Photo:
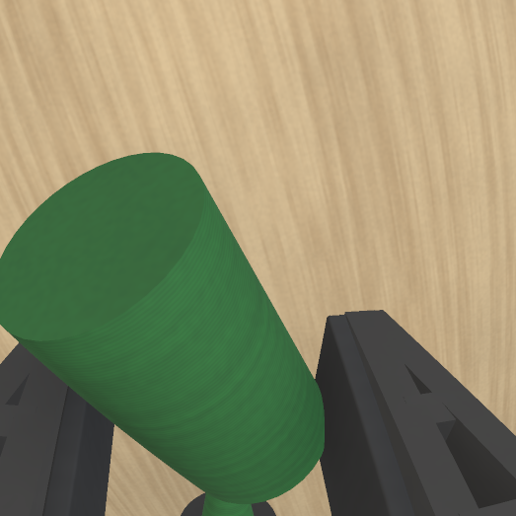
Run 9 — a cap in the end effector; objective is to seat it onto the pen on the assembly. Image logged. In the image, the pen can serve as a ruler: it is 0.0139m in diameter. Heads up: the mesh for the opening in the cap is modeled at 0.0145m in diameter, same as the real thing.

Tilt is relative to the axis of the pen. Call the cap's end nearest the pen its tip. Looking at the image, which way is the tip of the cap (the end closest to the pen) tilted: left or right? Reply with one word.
right
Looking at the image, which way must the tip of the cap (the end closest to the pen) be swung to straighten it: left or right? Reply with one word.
left
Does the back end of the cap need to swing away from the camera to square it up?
Yes
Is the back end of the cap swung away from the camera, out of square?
No
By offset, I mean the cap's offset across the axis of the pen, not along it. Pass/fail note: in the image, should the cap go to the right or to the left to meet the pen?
To the left
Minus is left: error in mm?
2.9 mm
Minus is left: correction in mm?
-2.9 mm
